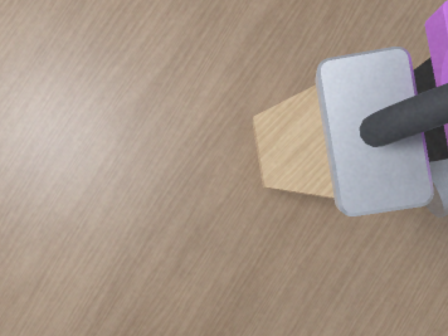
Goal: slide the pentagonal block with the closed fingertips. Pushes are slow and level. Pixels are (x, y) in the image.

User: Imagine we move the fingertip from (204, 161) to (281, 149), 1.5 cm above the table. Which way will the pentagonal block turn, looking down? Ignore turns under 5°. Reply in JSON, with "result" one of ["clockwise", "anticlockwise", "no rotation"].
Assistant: {"result": "no rotation"}

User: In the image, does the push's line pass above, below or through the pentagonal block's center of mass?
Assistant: Through it

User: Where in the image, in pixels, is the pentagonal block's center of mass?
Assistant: (304, 146)

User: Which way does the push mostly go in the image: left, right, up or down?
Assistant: right
